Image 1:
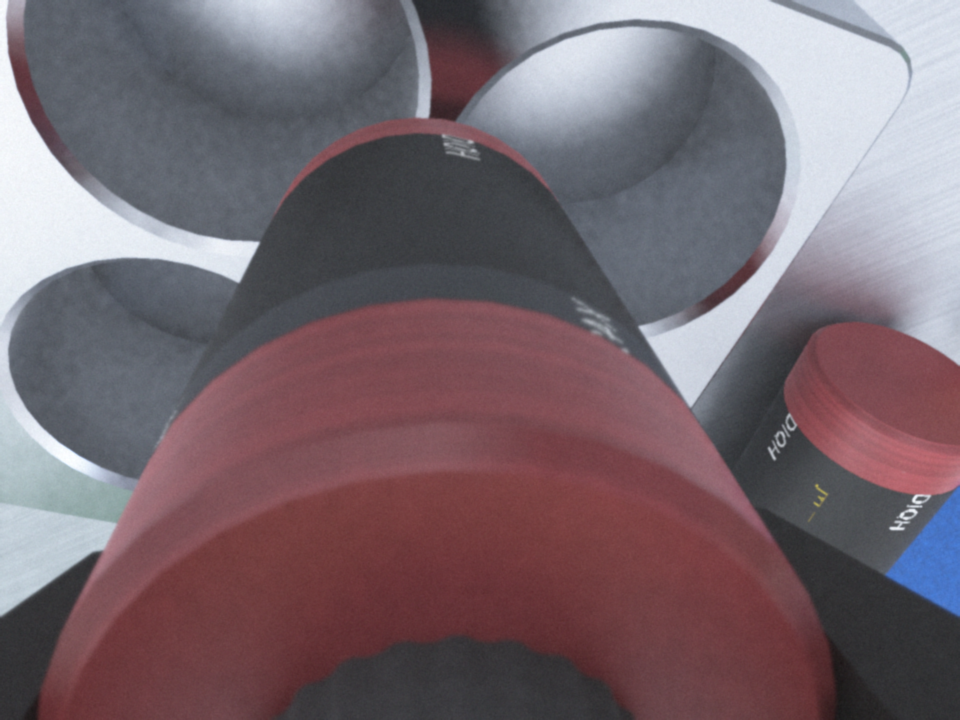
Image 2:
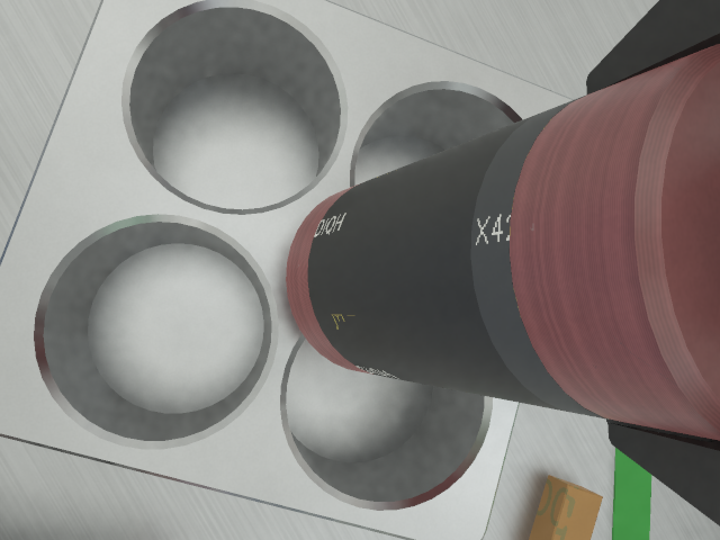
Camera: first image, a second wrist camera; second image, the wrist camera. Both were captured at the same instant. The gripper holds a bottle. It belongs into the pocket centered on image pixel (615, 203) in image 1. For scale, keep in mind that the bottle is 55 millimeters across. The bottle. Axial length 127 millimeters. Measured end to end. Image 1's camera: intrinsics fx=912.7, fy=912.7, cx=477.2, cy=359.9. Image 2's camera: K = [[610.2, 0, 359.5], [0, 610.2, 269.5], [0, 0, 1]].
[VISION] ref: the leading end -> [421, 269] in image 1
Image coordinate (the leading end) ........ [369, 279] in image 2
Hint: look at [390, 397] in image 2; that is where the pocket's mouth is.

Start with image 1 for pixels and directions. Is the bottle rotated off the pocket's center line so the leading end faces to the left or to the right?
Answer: left
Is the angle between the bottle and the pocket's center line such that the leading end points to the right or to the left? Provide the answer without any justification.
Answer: left
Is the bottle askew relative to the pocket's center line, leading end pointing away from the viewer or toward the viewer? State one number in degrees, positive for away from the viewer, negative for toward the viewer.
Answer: 16.0
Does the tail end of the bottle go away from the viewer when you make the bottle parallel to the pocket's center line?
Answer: yes
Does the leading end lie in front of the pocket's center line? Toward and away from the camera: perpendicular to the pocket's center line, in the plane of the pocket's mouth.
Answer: no
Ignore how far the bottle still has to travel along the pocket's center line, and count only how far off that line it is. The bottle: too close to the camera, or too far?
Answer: Too far
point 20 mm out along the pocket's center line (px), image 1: [634, 263]
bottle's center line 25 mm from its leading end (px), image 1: [423, 318]
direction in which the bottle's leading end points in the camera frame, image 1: [-0.07, -0.40, 0.91]
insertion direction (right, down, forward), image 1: [-0.05, -0.64, 0.76]
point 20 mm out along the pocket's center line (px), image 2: [407, 406]
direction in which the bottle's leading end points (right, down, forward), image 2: [-0.47, 0.06, 0.88]
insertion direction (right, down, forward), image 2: [-0.20, 0.08, 0.98]
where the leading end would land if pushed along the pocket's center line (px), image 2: [363, 281]
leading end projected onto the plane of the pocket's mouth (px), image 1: [420, 239]
